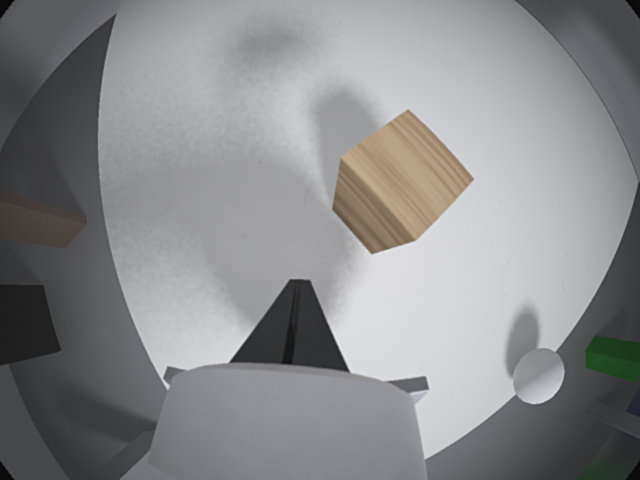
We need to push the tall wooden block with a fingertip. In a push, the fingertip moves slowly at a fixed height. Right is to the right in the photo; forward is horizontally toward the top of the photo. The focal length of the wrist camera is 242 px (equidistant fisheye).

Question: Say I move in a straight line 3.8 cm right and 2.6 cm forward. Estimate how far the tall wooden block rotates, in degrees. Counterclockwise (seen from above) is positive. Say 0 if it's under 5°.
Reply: 23
